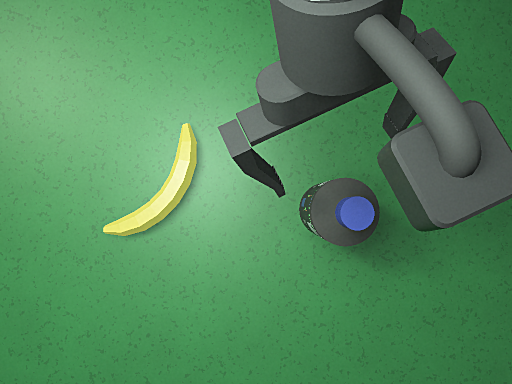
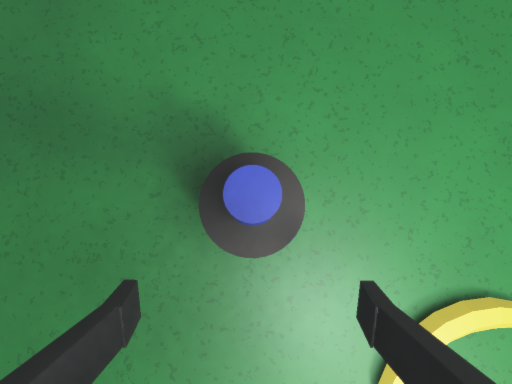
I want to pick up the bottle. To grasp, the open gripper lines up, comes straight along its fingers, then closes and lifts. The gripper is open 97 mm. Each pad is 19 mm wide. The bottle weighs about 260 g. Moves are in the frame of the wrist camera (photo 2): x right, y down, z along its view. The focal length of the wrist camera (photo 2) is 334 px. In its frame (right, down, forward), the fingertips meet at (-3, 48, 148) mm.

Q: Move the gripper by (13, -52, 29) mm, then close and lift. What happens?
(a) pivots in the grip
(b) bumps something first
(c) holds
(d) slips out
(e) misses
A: c

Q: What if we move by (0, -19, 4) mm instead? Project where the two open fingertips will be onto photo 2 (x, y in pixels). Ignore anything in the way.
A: (142, 254) and (355, 255)

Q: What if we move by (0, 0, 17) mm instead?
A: (151, 287) and (347, 288)

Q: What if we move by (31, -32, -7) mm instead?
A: (206, 228) and (434, 229)

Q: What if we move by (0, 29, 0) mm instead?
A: (139, 365) and (357, 364)
